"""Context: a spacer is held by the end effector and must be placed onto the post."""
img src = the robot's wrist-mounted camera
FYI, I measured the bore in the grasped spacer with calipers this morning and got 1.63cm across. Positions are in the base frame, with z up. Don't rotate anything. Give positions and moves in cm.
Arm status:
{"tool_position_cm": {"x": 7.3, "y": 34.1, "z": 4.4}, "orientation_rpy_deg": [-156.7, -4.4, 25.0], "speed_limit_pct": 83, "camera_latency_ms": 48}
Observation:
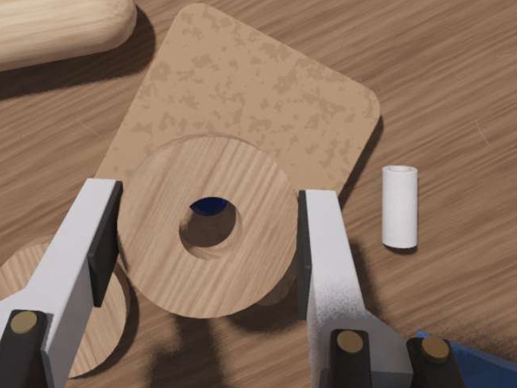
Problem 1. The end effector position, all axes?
{"x": 7.3, "y": 34.1, "z": 4.4}
